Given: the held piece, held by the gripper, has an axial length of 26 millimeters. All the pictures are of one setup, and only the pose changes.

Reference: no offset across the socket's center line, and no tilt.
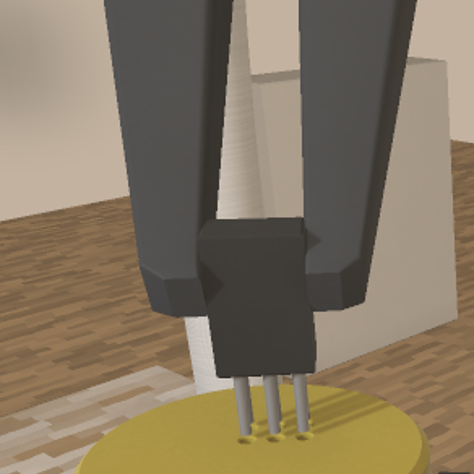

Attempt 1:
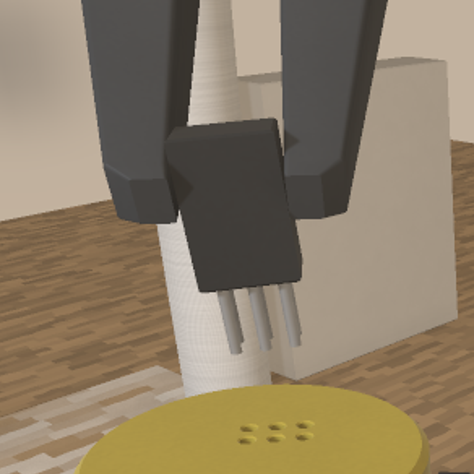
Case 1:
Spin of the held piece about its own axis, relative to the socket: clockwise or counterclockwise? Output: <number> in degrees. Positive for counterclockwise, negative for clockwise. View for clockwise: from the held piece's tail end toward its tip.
1

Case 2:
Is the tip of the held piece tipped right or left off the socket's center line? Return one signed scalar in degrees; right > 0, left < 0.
5

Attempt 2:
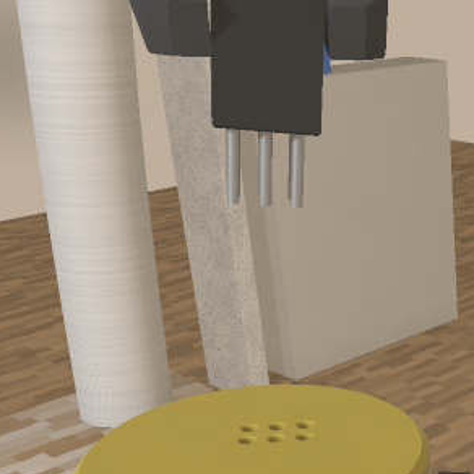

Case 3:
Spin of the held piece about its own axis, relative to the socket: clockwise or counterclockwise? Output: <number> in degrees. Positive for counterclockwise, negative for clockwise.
7

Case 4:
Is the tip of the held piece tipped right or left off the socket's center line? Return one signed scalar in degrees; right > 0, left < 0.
-7

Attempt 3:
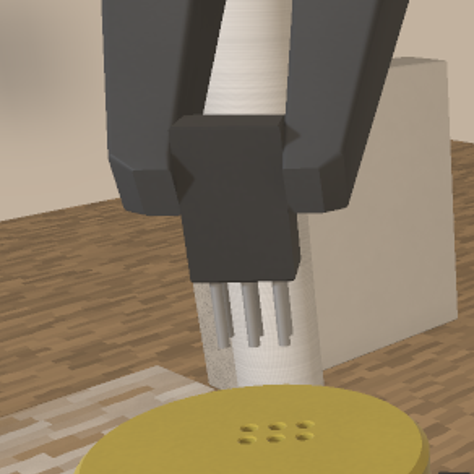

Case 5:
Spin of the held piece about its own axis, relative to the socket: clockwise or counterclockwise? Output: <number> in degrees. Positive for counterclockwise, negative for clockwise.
-3

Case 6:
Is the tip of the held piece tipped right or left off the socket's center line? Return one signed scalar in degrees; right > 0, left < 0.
0

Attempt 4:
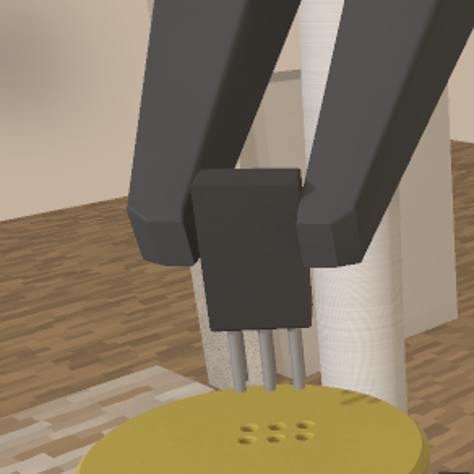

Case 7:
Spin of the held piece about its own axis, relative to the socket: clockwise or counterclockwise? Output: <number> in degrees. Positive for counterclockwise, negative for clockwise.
0

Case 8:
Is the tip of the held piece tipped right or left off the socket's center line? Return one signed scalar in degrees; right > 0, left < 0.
0

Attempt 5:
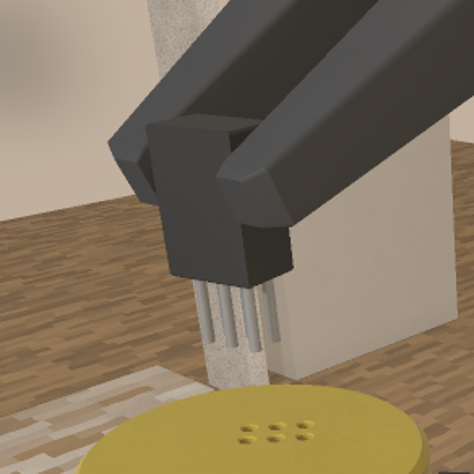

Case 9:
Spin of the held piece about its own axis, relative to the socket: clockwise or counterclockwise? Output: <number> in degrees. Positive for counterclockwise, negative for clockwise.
-35

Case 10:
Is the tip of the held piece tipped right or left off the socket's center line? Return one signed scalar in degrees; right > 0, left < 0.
1

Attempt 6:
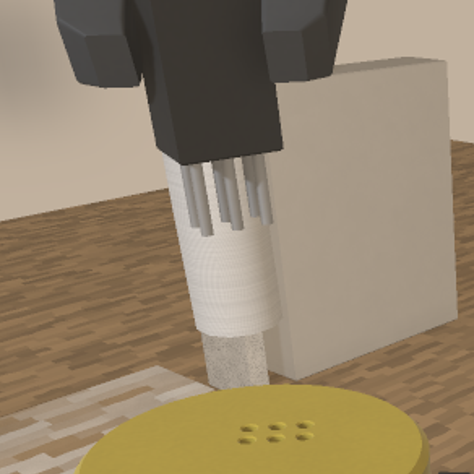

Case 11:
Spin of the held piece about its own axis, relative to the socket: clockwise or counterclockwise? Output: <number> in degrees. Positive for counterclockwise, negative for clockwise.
25

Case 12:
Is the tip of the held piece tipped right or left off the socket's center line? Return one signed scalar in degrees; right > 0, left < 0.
2

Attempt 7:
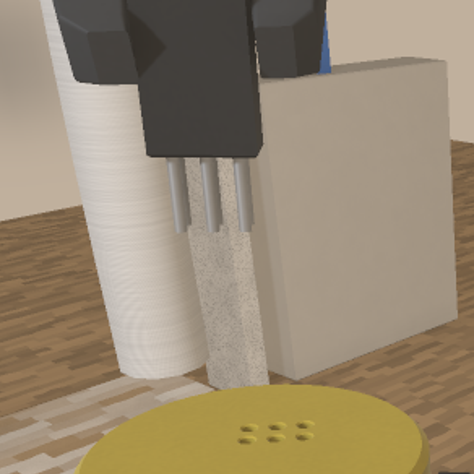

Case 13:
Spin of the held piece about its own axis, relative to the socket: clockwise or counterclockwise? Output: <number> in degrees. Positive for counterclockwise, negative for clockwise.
0

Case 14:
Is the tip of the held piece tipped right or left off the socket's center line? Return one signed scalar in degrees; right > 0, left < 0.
-2
